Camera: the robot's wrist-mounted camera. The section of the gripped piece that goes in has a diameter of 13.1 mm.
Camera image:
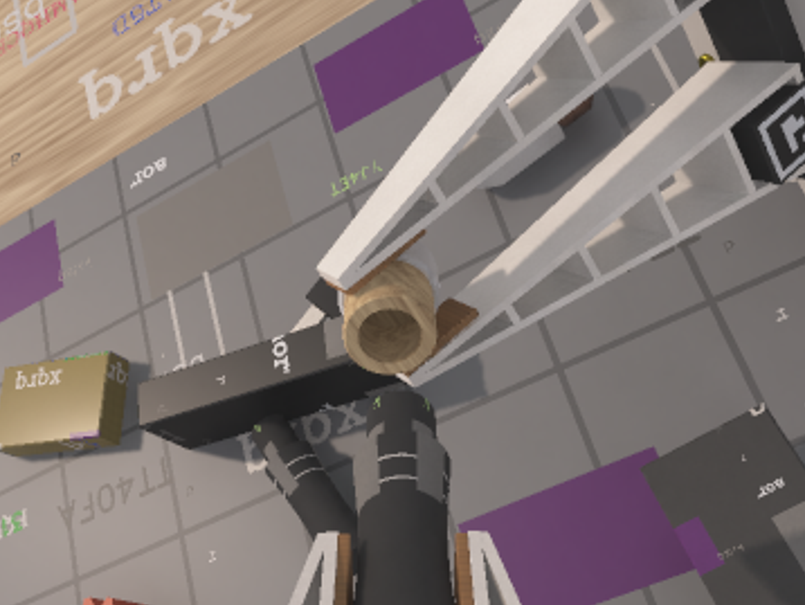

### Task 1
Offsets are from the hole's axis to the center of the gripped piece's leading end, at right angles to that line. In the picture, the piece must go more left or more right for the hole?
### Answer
More left
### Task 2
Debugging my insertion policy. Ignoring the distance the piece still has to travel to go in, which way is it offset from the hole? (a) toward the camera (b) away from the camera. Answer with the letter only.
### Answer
b
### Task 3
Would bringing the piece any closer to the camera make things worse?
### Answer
No
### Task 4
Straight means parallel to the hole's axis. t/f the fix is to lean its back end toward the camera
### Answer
true
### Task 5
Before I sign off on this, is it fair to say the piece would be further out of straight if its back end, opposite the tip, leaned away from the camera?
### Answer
Yes
